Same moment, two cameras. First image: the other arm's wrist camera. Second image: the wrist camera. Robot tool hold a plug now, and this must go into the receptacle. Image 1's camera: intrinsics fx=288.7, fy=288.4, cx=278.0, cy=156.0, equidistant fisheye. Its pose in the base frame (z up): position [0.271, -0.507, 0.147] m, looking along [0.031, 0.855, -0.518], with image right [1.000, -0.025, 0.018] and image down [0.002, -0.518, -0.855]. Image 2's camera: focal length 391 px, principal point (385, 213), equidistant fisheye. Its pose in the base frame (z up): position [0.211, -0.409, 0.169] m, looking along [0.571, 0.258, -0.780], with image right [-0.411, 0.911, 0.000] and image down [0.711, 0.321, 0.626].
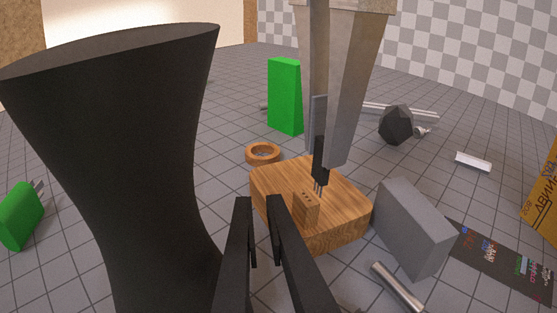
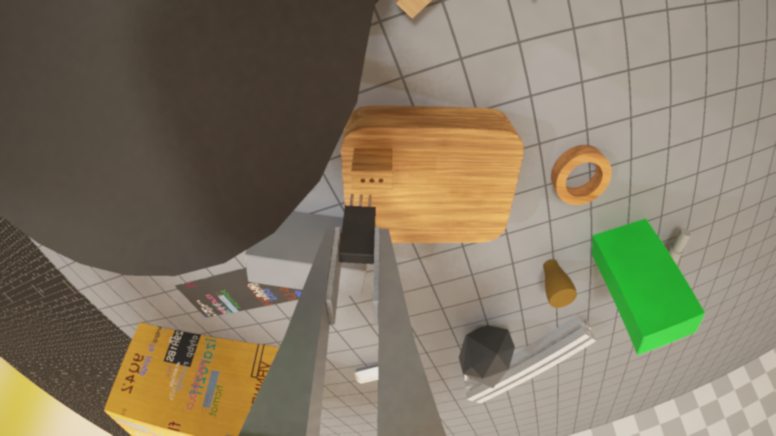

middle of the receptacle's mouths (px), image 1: (306, 196)
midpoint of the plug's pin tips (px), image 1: (317, 193)
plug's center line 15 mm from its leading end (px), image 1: (320, 171)
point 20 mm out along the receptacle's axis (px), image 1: (309, 167)
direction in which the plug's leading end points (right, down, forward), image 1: [-0.04, 0.86, 0.51]
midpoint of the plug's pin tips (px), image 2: (361, 195)
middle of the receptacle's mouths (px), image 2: (372, 180)
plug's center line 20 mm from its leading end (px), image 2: (358, 229)
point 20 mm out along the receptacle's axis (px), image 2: (370, 212)
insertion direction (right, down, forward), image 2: [0.00, -0.63, 0.78]
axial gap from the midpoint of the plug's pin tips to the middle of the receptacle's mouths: 4 mm
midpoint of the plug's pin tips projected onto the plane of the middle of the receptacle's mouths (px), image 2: (361, 189)
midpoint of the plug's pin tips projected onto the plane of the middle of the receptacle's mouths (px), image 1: (316, 198)
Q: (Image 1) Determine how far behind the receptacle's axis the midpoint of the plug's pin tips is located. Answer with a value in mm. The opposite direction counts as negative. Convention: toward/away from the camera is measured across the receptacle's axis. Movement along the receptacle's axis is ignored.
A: -1
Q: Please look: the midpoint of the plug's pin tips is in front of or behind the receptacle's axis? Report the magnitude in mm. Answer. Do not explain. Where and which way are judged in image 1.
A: 1 mm in front
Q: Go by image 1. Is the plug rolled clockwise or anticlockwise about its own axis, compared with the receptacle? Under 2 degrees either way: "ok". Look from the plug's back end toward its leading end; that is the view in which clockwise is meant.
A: clockwise
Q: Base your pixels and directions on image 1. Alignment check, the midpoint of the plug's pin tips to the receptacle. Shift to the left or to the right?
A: left
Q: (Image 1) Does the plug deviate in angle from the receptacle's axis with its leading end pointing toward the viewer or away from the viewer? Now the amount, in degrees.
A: 1 degree toward
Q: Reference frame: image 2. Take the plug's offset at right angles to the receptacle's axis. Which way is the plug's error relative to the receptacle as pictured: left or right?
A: Left
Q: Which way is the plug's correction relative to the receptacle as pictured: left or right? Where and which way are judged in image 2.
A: Right
